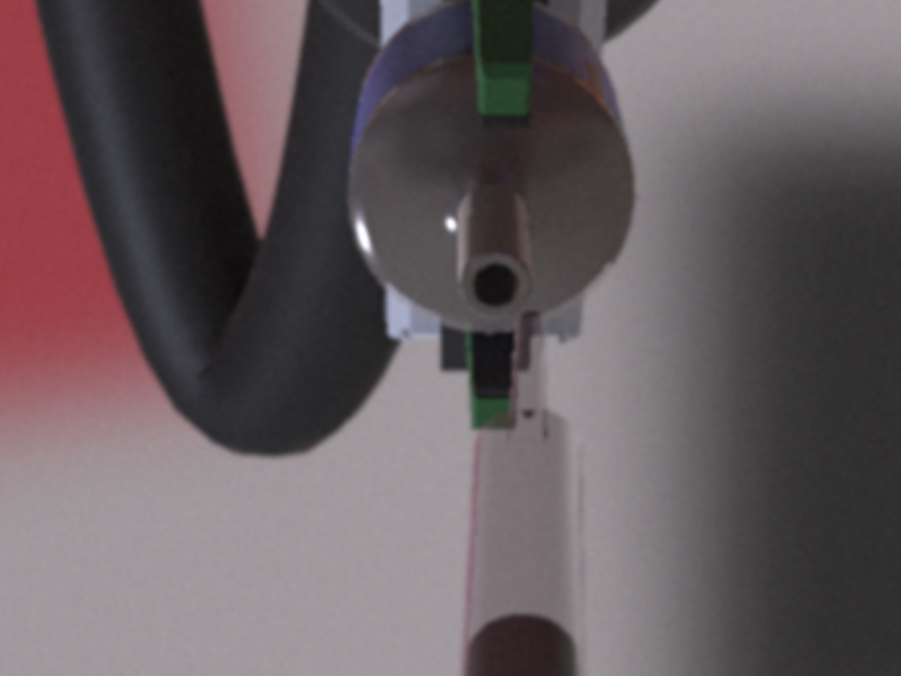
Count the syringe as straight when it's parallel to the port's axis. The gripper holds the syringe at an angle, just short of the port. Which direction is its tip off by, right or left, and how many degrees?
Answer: Right, 3.0 degrees
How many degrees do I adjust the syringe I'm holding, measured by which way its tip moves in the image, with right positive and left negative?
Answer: -3.0°
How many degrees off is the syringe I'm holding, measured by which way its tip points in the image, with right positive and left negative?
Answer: 3.0°
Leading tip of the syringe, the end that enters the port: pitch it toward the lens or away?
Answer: Away
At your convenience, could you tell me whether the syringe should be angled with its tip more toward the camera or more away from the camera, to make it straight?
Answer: Away
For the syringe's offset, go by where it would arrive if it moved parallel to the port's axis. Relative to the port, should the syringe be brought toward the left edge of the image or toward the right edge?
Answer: It should be brought toward the left edge.
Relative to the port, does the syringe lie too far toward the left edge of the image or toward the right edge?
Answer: It lies too far toward the right edge.
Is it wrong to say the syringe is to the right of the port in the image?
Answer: No
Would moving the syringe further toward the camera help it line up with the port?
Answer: No
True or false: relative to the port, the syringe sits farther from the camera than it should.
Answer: False
